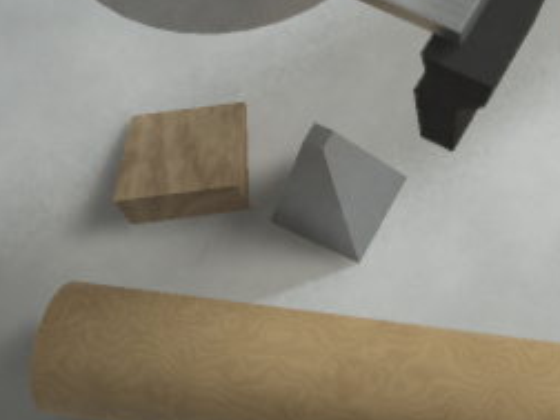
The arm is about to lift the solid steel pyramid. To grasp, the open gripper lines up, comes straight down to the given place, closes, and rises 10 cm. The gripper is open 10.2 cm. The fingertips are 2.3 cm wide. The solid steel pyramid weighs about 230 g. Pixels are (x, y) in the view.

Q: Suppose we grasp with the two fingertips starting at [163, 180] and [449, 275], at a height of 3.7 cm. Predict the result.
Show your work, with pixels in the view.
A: Way in: clear.
Between the pads: nothing. They close 0.5 cm to the side of it.
Answer: The fingers miss it, and close on air.
